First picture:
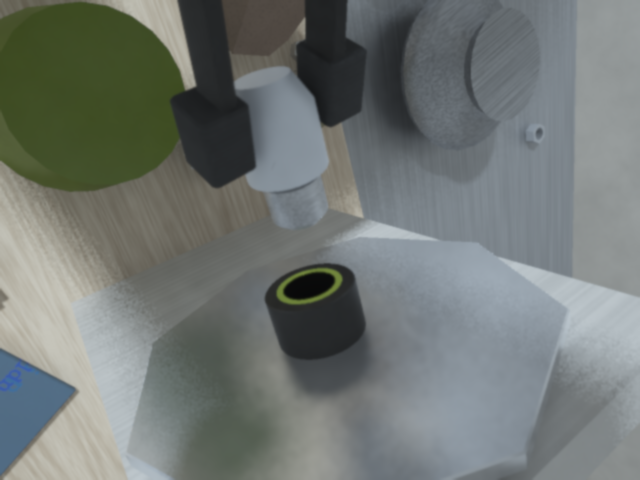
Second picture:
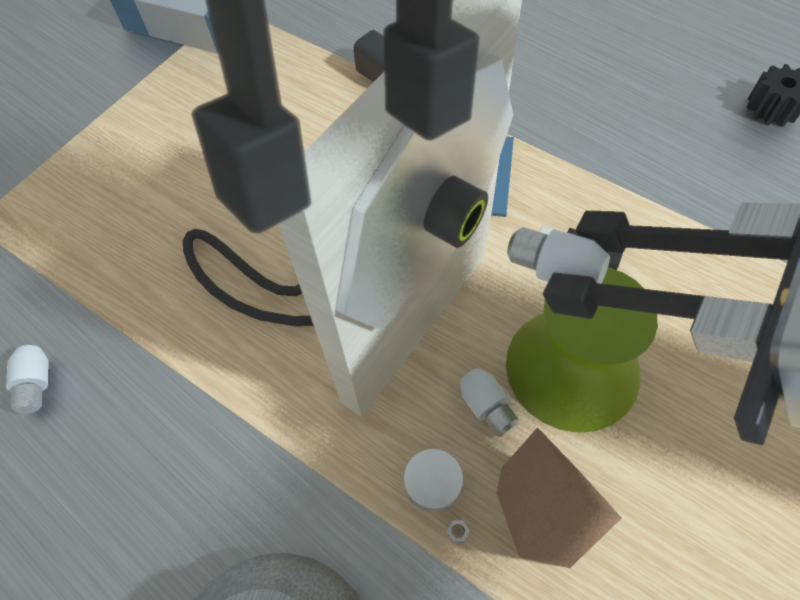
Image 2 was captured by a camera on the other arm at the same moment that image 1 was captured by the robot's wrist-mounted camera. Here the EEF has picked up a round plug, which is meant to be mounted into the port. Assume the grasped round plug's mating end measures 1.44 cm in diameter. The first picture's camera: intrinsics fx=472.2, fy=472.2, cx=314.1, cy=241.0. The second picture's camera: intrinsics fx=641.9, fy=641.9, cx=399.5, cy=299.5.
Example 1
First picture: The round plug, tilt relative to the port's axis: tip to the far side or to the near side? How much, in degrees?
11° to the far side

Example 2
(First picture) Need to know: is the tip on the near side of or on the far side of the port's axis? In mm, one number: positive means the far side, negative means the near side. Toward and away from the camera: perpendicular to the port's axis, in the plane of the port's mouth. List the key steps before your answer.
The first picture: tip at (302, 218), port at (309, 285)
The second picture: tip at (512, 243), port at (472, 220)
Let g be the gap along the axis, d the offset away from the first picture's camera, and s the offset to the right in the first picture
s ≈ 2.9 mm
In the first picture it looks 16.7 mm out along the axis: 0.88 g + 0.47 d - 0.01 s = 16.7
In the second picture it looks 0.2 mm across the axis (down is positive): 0.85 d + 0.53 s = 0.2
Solving: g = 19.9 mm, d = -1.6 mm
=> -1.6
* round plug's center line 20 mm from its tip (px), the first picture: (281, 146)
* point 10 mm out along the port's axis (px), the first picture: (299, 252)
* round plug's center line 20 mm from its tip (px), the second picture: (561, 258)
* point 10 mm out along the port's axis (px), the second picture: (493, 232)
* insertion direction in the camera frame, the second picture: [-0.81, -0.50, 0.31]
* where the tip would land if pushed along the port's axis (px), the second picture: (469, 220)
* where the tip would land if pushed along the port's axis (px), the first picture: (320, 284)
